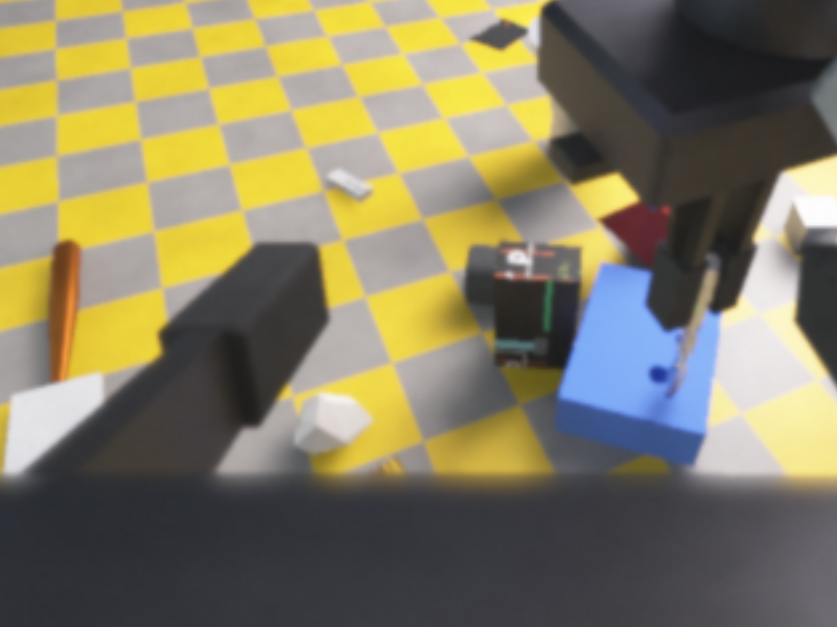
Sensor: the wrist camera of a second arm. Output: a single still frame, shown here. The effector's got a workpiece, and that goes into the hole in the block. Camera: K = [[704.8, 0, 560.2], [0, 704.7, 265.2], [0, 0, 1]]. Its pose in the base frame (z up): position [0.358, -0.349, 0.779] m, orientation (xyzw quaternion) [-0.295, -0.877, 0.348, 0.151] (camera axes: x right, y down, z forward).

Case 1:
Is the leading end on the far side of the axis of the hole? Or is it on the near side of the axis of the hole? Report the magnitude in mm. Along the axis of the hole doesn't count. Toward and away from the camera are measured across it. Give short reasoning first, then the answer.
Leading end at [670, 391], hole at [659, 374]
Gap along the axis ≈ 0.1 mm
Pushed straight in, it lands at [670, 391]
Its miss has a component of 12.7 px to the near side
Scale that way ≈ 2.08 px/mm
Offset = 12.7 / 2.08 = 6.1 mm
Answer: Near side, 6.1 mm
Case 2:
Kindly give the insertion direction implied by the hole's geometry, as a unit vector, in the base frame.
[0.00, 0.00, -1.00]
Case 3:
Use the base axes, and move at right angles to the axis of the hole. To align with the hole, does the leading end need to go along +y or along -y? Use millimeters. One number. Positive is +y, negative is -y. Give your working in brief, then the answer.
Move right ≈ -5.9 mm, along [-0.54, 0.84, 0.00]
Move to the far side ≈ 6.1 mm, along [-0.84, -0.54, 0.00]
y: -5.9 × 0.84 + 6.1 × -0.54 = -8.2 mm
Answer: -8.2
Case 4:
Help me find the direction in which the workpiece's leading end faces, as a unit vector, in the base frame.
[0.00, 0.00, -1.00]
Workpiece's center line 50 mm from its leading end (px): [696, 305]
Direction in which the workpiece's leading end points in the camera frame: [-0.06, 0.70, 0.71]
